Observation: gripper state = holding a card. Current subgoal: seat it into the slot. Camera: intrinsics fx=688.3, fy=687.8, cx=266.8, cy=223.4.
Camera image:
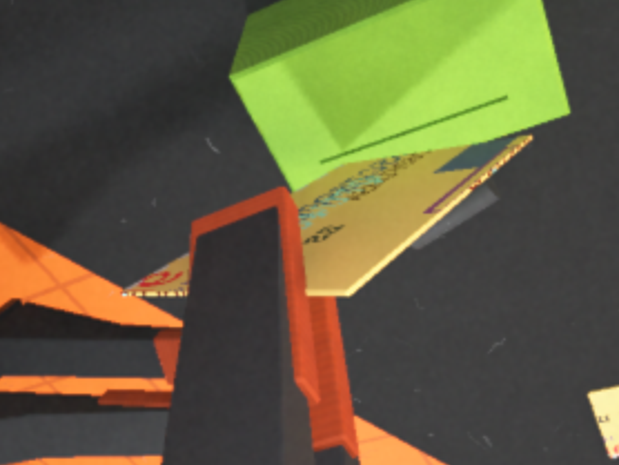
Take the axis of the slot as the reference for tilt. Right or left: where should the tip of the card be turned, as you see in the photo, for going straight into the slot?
left
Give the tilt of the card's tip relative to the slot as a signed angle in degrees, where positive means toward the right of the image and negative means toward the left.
+27°
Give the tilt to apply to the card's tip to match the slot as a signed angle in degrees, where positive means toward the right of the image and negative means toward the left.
-27°
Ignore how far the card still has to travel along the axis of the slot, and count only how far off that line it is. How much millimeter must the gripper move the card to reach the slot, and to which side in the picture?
4.3 mm to the left
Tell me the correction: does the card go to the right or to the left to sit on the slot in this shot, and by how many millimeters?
To the left, 4.3 millimeters
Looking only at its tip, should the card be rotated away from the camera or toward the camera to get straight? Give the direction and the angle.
Toward the camera, 19°
